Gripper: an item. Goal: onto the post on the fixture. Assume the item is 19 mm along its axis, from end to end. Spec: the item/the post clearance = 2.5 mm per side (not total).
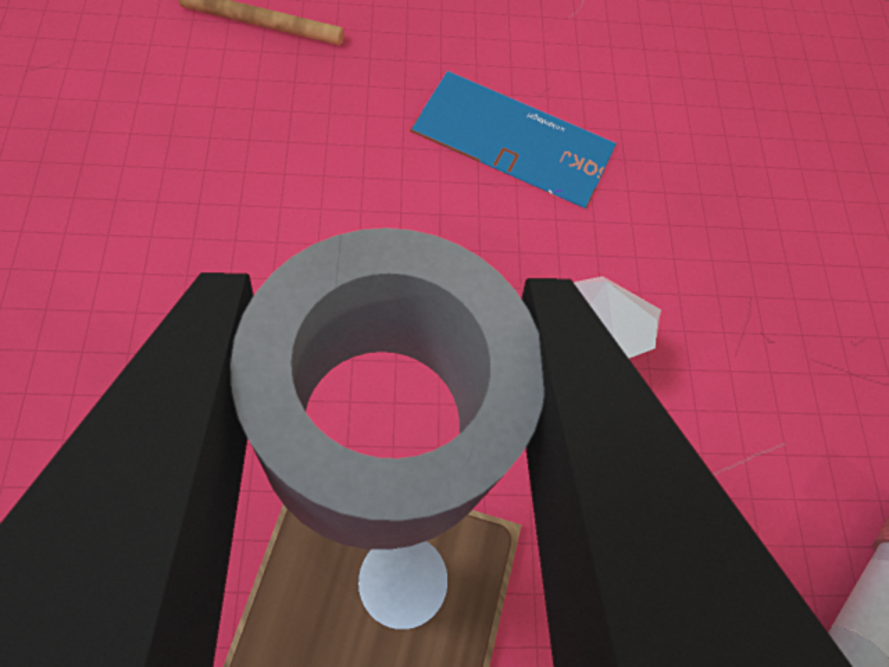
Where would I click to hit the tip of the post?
x=403, y=580

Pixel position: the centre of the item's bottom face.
x=382, y=423

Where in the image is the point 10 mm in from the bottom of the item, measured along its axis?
x=387, y=394

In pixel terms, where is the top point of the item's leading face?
x=386, y=314

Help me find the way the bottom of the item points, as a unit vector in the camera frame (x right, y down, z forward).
[-0.13, 0.42, 0.90]

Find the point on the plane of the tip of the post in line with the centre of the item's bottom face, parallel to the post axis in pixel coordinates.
x=383, y=468

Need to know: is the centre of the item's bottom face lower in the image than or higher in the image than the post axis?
Higher

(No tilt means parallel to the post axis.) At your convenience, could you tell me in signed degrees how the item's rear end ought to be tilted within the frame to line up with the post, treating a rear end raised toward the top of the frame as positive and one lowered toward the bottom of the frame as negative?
-3°

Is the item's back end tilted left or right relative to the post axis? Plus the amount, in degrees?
3 degrees right

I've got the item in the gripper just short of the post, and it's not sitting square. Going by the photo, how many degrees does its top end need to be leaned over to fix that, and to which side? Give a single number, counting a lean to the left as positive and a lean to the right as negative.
3°
